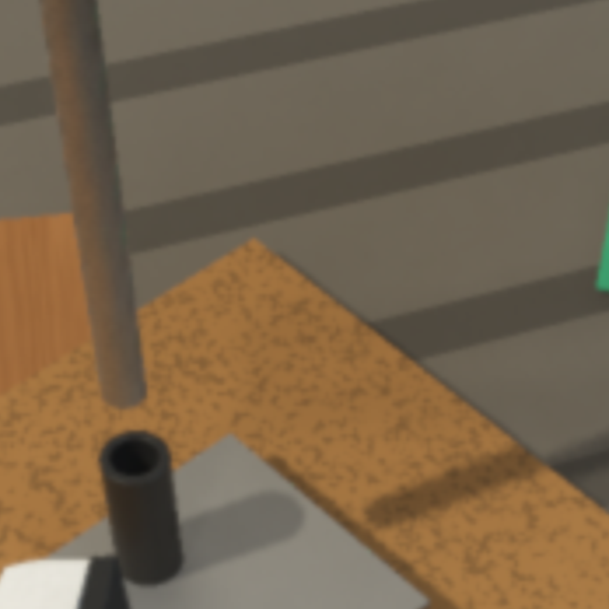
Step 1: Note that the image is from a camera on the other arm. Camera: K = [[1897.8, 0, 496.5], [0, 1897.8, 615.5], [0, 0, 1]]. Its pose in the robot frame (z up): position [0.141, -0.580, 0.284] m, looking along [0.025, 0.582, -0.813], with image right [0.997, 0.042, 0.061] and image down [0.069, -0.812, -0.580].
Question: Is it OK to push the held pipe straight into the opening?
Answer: Yes. It's lined up and straight, so push it straight in.

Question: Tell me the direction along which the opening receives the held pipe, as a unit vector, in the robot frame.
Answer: [0.00, 0.00, -1.00]

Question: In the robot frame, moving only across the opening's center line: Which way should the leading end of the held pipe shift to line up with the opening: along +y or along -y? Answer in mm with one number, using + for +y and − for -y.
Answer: 0.2

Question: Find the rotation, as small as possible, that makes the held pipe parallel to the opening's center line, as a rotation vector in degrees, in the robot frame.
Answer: [1, 0, 0]

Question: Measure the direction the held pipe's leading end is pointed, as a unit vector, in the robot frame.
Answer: [0.00, -0.01, -1.00]
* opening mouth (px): (134, 455)
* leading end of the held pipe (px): (124, 392)
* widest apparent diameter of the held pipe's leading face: 46 px
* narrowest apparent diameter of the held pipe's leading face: 33 px
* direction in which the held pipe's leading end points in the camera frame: [-0.06, 0.59, 0.81]
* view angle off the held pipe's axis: 43°
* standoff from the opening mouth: 15.5 mm
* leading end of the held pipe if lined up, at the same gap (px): (125, 391)
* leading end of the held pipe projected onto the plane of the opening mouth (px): (133, 456)
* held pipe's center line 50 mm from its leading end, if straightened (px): (87, 140)
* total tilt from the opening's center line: 1°
